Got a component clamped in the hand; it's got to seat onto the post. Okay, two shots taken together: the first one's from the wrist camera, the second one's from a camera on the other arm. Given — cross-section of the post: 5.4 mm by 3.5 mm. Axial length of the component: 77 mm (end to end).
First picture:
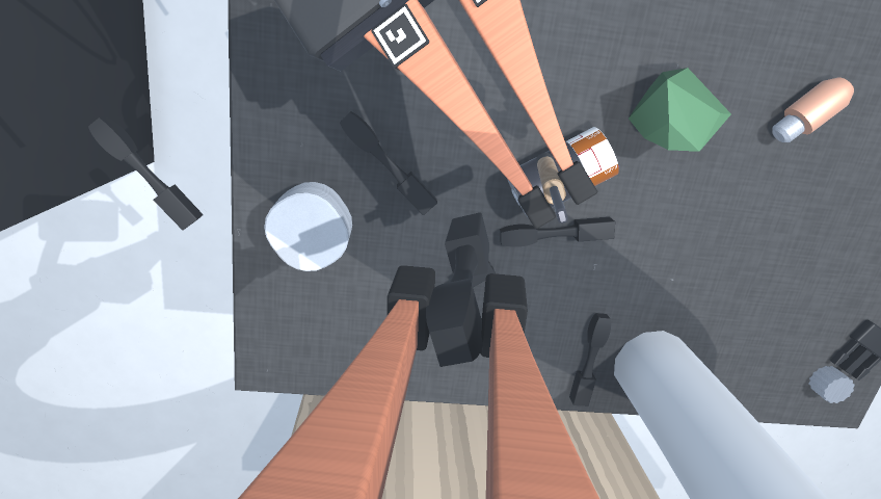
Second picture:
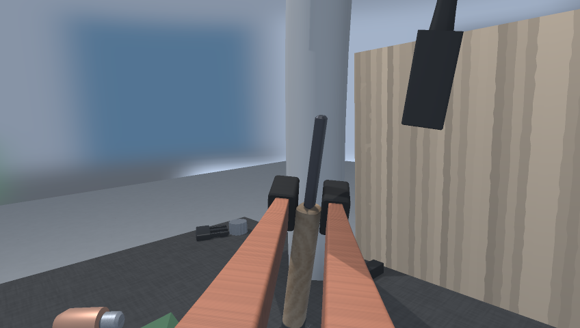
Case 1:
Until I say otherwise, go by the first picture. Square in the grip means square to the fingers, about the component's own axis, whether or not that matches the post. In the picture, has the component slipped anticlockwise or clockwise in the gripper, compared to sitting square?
anticlockwise
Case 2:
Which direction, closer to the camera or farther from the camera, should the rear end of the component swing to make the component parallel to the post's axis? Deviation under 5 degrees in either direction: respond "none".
none
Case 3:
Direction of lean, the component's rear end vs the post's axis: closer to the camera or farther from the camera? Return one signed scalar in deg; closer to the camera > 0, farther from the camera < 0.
+1
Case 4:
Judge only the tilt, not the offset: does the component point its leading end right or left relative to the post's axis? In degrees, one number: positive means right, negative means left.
-1
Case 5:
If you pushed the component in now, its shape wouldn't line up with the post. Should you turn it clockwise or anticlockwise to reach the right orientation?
Turn it anticlockwise.
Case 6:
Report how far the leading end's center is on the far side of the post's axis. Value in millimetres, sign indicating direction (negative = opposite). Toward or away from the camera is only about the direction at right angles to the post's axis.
+3.7
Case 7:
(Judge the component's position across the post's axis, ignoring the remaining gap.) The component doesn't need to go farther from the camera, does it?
No, it doesn't.
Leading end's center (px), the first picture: [470, 232]
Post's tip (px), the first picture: [562, 216]
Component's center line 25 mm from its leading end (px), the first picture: [466, 257]
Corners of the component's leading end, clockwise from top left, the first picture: [451, 218], [481, 211], [490, 245], [460, 252]
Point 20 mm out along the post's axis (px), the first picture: [568, 235]
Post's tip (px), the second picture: [321, 115]
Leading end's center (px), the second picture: [422, 124]
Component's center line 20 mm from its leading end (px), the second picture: [437, 52]
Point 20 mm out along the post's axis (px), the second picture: [330, 52]
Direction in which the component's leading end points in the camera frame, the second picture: [-0.09, 0.96, 0.28]
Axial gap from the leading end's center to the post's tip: 2.5 mm
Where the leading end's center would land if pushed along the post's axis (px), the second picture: [421, 133]
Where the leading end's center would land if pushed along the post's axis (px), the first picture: [471, 230]
